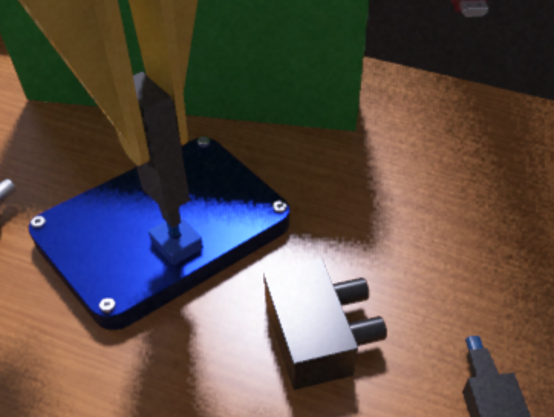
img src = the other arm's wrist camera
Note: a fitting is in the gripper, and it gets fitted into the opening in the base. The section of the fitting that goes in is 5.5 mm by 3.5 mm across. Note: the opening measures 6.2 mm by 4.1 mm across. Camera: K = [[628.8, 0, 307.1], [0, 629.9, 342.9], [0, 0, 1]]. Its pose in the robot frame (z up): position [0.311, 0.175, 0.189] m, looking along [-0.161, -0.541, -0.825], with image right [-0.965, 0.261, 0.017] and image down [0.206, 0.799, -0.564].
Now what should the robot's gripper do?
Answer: It's lined up and straight, so slide it straight in.
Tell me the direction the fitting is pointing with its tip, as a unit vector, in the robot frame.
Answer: [0.00, 0.00, -1.00]
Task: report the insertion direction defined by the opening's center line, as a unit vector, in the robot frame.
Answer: [0.00, 0.00, -1.00]
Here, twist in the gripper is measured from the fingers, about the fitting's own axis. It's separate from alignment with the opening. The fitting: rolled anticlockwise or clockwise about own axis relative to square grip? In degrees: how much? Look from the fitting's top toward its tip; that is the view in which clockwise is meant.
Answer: Can't tell exactly from this view: probably between 29.0° clockwise and 5.0° anticlockwise. A closer look or another angle would help.
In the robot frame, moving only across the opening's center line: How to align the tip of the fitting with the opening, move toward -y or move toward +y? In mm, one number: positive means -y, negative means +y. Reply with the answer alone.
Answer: 0
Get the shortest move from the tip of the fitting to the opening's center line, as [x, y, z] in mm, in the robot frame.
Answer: [0.0, 0.0, 0.0]
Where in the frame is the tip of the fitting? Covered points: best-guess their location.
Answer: (174, 231)
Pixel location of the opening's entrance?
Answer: (174, 233)
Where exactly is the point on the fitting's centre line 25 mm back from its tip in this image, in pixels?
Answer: (162, 180)
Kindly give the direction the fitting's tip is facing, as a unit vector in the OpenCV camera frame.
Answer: [-0.02, 0.56, 0.83]
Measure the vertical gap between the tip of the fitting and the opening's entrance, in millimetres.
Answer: 1
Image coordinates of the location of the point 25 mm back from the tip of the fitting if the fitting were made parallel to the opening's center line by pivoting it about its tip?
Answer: (162, 180)
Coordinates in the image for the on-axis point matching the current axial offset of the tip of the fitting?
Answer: (174, 231)
